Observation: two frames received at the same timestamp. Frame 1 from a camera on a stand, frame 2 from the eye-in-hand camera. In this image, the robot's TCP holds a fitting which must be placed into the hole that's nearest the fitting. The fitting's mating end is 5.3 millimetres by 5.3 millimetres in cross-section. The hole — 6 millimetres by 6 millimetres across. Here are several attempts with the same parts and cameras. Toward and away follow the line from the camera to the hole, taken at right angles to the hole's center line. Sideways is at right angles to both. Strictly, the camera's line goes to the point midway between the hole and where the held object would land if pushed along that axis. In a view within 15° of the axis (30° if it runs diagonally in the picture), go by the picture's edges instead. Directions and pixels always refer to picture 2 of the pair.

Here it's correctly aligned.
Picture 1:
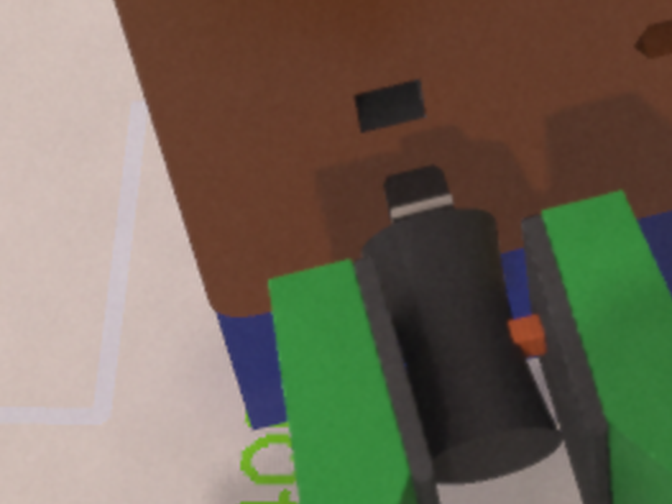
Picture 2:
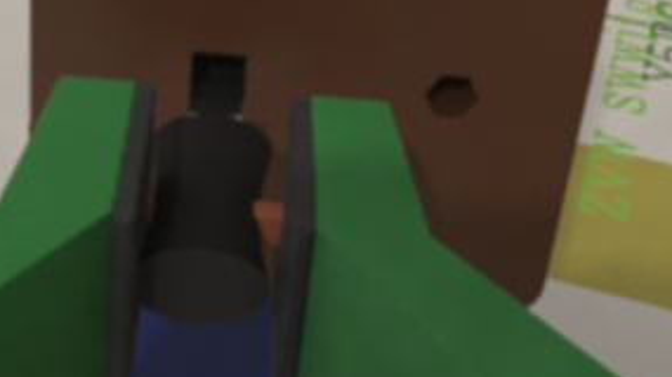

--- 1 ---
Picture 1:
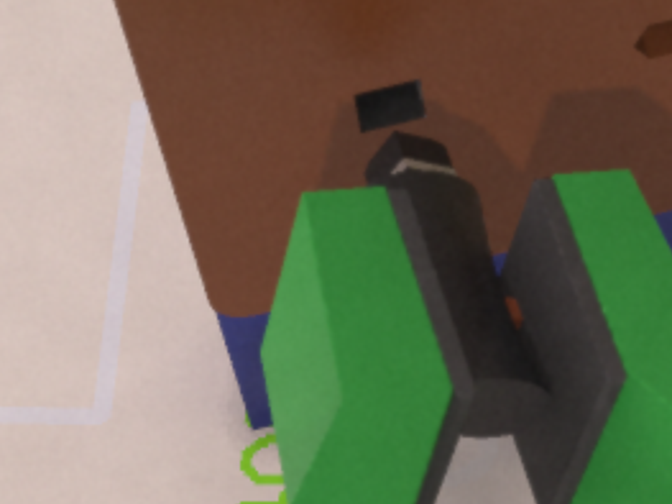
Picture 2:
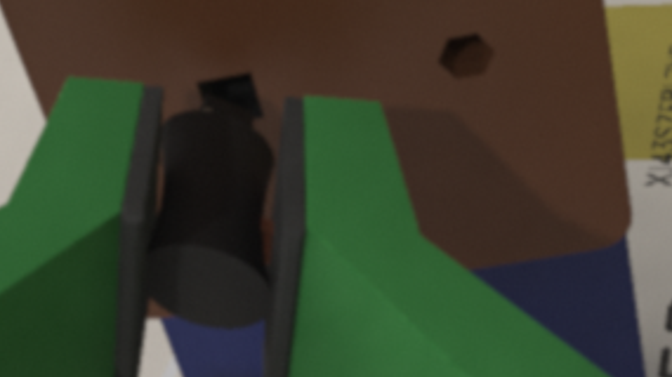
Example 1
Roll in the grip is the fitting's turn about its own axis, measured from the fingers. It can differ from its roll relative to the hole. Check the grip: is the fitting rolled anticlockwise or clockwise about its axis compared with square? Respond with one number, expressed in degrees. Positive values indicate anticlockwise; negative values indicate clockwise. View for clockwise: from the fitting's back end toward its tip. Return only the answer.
-21

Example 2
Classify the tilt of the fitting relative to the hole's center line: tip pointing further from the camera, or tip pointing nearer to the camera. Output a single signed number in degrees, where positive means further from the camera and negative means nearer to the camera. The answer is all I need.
4

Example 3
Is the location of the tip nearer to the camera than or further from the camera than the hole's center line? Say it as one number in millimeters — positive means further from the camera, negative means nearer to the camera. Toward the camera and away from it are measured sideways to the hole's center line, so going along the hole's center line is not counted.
-1.7

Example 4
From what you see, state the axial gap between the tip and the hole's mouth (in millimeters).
6.0 mm

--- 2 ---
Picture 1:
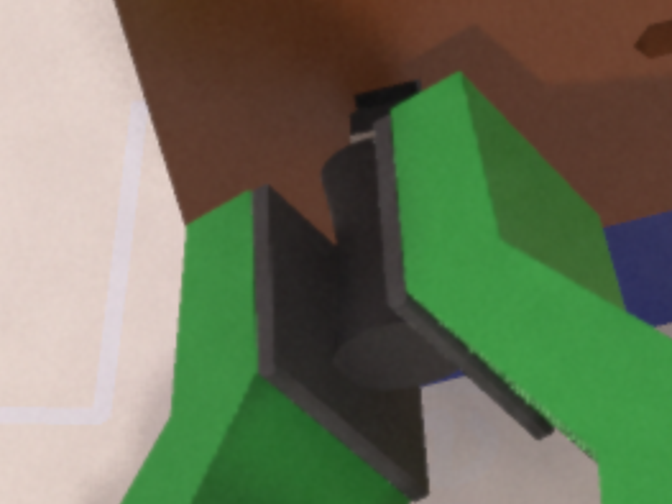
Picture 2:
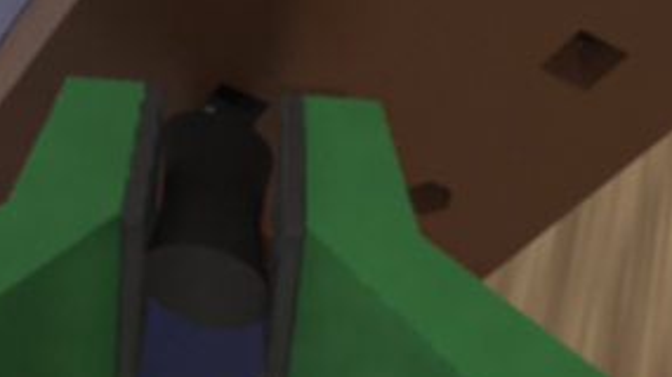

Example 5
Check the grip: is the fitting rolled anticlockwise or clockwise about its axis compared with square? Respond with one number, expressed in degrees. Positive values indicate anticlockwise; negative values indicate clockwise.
-23

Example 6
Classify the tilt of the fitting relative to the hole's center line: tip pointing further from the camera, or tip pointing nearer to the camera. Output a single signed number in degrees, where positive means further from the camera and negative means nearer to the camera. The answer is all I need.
15

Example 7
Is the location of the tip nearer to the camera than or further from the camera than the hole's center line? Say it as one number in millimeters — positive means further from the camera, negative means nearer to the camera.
0.3

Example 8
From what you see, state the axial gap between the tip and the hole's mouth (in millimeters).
0.9 mm

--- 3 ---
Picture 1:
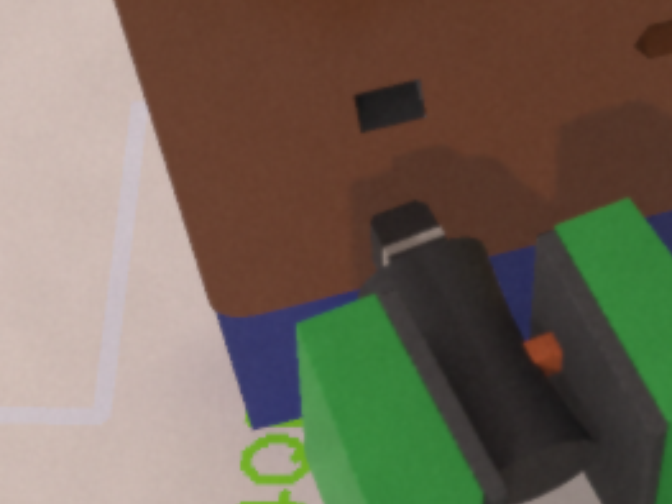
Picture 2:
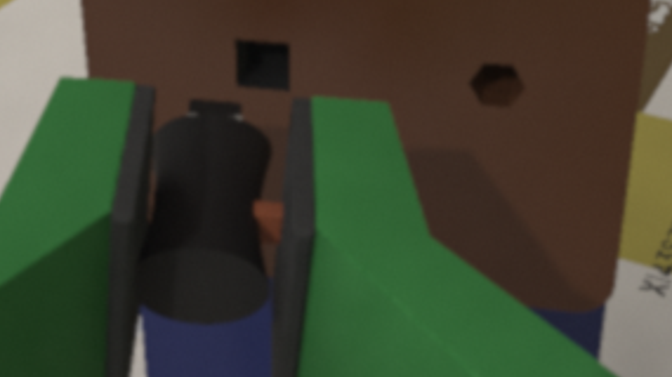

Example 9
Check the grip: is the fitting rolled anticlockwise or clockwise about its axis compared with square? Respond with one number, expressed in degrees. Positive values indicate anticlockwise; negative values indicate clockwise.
0

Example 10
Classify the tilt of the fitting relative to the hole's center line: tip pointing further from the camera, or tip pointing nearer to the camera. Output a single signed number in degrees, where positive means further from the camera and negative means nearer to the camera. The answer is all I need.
5

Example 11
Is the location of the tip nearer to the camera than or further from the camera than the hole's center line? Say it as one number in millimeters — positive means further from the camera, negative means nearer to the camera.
0.9

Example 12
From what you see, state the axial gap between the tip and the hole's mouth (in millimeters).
11.7 mm

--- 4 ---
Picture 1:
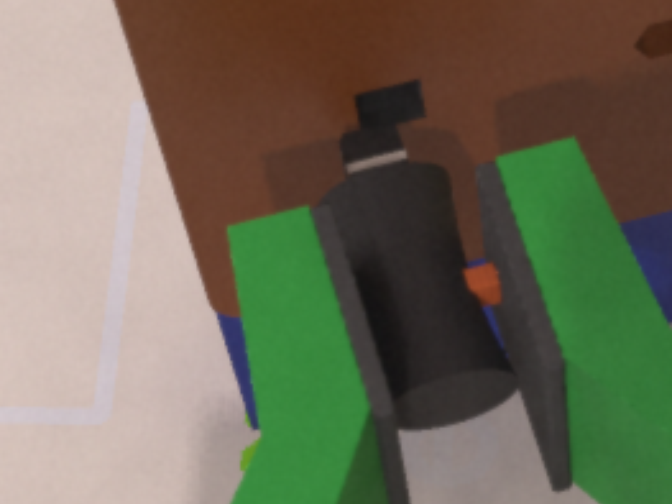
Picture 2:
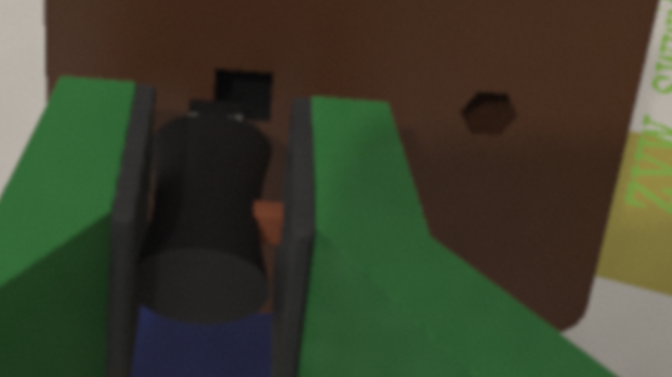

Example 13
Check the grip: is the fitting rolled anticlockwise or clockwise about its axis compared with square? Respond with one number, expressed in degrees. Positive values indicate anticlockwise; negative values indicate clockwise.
0

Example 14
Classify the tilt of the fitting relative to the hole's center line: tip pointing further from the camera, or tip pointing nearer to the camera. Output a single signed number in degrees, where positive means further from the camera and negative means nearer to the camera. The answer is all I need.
2

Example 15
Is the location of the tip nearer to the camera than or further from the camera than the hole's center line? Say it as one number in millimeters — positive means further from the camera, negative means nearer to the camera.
2.0

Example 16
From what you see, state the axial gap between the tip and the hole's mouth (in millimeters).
1.7 mm

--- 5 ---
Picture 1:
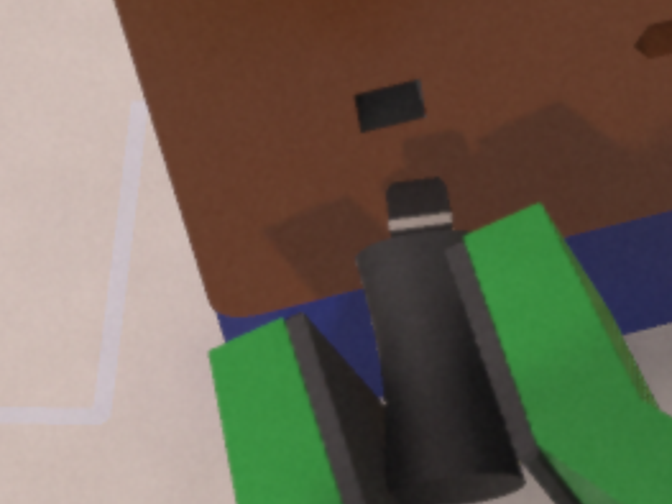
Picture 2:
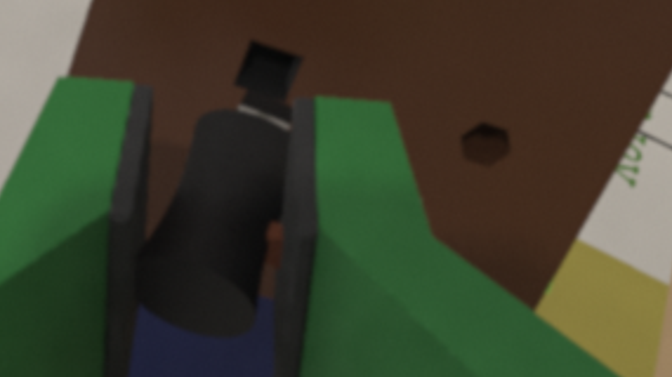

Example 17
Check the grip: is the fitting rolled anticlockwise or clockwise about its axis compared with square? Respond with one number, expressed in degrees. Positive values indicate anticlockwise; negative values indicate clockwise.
-13

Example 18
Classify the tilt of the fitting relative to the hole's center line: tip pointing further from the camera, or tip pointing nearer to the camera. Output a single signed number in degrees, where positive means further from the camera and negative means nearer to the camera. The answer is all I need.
-6

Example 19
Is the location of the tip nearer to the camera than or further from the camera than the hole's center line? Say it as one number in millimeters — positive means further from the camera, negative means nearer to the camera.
-0.3

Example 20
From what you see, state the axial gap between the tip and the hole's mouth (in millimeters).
9.2 mm
